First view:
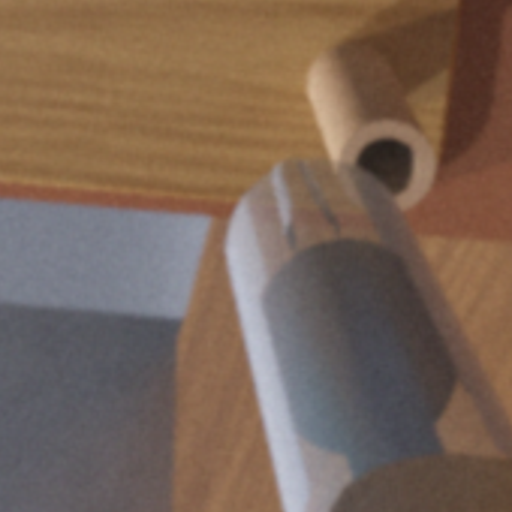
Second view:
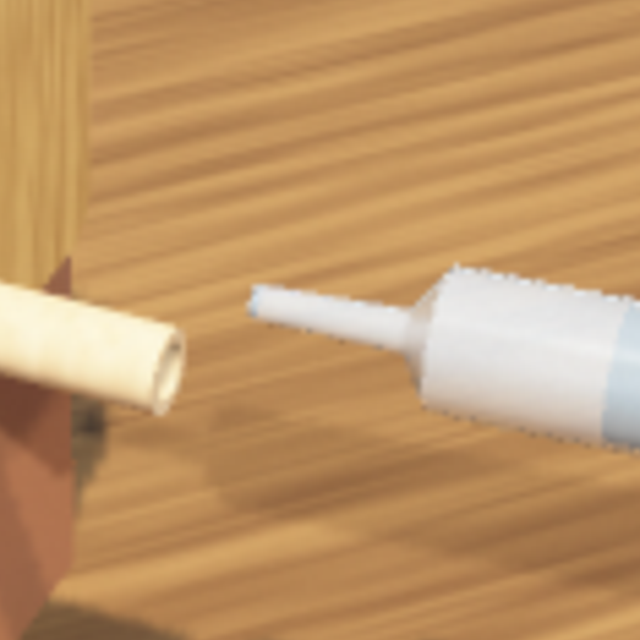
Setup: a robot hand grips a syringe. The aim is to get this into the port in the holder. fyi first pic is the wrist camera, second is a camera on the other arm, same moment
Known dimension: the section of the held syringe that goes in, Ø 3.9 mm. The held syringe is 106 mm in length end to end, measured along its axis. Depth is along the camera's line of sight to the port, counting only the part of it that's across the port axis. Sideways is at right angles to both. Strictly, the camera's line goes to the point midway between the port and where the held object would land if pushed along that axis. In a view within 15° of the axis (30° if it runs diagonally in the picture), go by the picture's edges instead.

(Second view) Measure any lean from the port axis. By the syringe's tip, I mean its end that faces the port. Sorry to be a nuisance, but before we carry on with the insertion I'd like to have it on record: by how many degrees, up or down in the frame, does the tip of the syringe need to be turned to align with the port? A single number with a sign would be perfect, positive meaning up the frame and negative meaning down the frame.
+2°
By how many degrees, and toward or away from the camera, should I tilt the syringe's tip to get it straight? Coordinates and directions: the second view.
3 degrees, away from the camera.
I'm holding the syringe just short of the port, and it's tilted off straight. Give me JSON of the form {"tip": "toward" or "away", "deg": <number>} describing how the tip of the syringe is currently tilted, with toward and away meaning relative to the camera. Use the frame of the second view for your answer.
{"tip": "toward", "deg": 3}
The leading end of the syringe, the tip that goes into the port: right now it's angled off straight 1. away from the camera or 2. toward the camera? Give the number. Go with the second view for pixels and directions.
2
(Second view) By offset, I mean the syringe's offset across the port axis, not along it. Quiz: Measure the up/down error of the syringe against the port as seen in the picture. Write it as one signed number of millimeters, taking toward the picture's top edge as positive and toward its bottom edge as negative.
+7.7 mm
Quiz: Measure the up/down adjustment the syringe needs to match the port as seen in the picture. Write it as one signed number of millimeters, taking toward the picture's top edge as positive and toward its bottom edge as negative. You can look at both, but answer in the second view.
-7.7 mm
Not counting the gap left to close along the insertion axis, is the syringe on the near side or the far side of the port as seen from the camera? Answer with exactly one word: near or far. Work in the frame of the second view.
near
